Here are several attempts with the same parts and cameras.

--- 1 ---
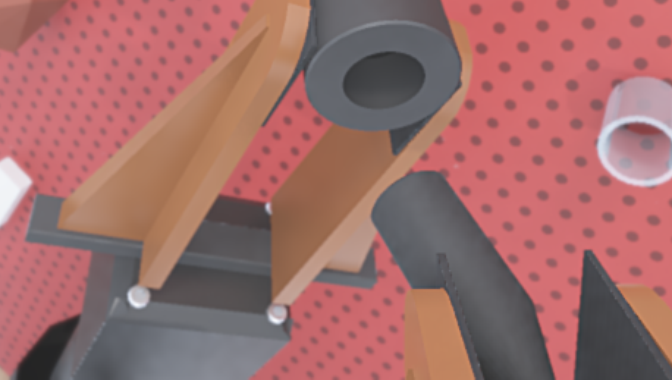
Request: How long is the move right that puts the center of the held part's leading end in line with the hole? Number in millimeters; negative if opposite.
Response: 0
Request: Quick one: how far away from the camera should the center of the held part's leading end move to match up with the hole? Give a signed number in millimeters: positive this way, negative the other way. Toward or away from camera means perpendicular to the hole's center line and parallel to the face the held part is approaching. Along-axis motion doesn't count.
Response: -2
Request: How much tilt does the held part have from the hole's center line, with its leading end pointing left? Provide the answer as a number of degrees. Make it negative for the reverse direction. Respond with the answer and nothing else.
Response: +19
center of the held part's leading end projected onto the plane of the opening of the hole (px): [383, 89]

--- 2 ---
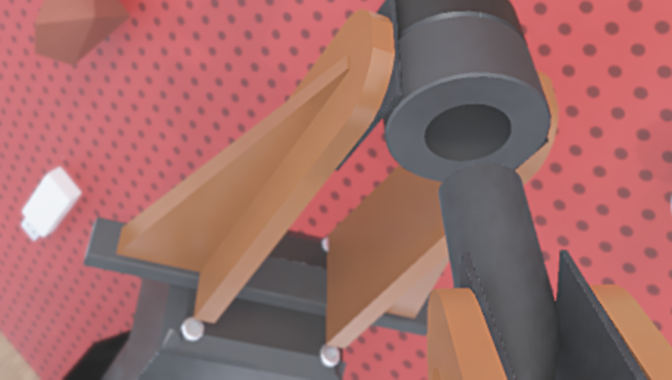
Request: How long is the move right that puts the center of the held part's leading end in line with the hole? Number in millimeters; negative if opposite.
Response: 0
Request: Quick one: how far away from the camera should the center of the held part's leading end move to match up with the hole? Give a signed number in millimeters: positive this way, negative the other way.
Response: 0
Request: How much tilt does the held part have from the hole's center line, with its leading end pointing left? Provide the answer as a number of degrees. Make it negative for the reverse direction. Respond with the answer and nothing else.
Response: 0
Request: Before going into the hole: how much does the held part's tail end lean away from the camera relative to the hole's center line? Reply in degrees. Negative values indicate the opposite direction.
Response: 0
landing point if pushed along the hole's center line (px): [467, 133]

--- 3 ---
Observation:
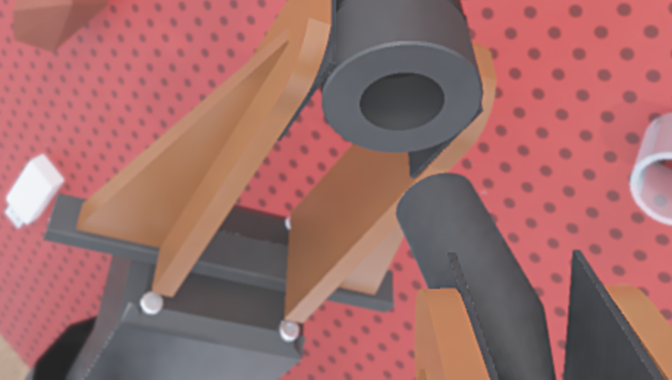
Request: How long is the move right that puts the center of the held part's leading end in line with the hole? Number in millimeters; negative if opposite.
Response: -3
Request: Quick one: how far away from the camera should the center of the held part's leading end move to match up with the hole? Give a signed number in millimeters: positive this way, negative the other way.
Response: -4
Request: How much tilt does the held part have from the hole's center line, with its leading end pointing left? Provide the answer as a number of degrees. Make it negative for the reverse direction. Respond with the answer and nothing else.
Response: +15
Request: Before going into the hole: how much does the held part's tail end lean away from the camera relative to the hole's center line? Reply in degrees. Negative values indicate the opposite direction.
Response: -3
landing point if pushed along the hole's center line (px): [420, 118]

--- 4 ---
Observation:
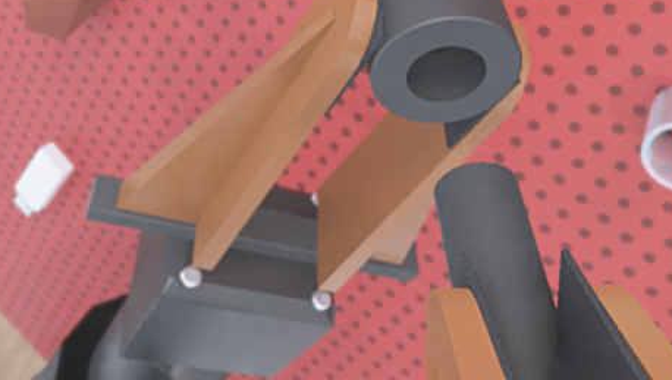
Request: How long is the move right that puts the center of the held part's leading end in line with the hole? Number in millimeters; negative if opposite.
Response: 0
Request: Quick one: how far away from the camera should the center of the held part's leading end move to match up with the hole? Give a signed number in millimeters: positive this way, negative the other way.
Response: 0
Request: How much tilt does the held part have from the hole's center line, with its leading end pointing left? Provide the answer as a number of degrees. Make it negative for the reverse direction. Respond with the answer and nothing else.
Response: 0
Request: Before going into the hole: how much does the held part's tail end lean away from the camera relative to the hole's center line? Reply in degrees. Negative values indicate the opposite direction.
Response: 0
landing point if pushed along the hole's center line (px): [447, 72]

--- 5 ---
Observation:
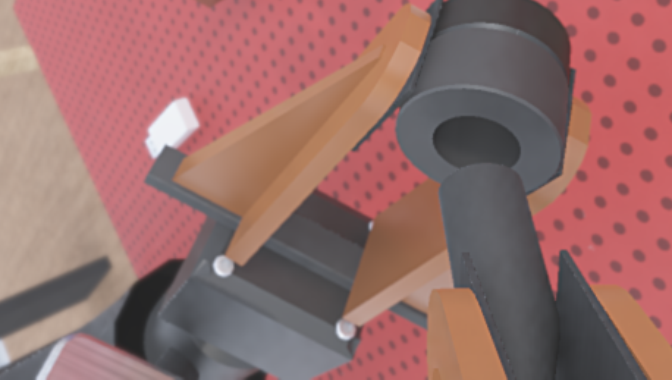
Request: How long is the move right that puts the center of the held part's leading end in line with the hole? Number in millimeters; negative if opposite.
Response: -2
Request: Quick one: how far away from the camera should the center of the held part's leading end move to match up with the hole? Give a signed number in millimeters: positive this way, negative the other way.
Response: +1
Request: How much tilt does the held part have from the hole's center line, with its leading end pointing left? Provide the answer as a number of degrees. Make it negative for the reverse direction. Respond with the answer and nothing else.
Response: +18
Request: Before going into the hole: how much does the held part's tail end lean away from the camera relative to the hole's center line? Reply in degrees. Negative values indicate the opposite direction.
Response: -1
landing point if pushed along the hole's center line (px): [487, 143]

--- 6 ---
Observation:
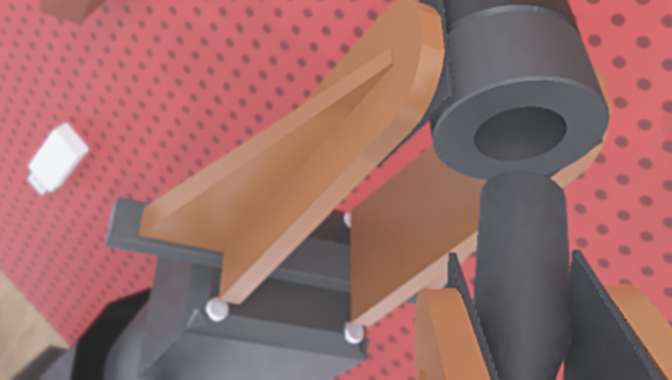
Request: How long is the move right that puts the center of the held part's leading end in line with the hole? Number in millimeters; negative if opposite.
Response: +2
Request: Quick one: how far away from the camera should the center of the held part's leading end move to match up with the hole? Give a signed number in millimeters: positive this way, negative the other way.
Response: -5
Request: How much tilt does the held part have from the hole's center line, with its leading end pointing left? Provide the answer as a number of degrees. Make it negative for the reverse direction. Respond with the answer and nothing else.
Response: -10
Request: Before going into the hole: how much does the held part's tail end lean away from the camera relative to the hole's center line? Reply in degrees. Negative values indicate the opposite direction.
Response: -14
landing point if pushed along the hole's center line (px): [512, 155]

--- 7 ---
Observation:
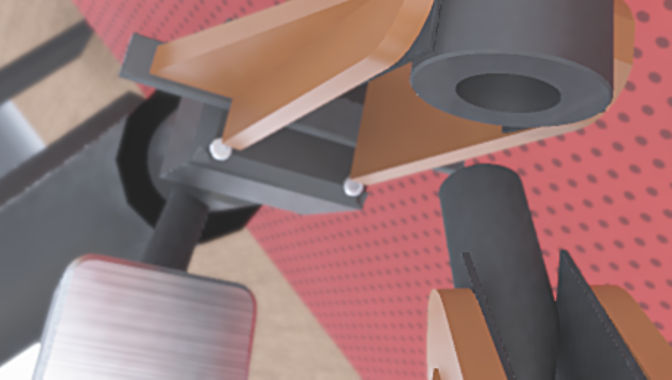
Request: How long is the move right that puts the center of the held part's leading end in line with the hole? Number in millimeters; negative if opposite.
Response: +3
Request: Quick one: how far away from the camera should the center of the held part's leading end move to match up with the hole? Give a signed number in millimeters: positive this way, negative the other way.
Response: -15
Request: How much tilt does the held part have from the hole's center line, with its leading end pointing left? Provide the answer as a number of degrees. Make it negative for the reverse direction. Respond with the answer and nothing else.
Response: +14
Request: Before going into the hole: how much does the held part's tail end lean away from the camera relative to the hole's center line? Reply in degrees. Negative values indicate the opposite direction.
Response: -22
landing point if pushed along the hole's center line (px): [484, 129]
